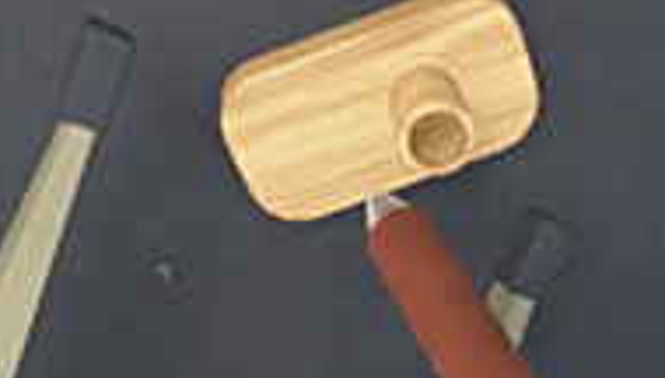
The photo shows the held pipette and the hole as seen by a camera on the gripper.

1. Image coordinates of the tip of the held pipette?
[372, 192]
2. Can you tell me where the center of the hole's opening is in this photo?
[437, 140]
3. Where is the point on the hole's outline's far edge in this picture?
[445, 167]
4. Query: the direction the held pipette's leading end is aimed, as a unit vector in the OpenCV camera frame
[-0.35, -0.63, 0.70]
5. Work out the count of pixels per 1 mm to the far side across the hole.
4.9
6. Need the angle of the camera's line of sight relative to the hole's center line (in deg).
28°
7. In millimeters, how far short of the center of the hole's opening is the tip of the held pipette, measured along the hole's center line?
14.5 mm
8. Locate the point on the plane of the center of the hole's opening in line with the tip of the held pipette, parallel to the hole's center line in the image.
[364, 154]
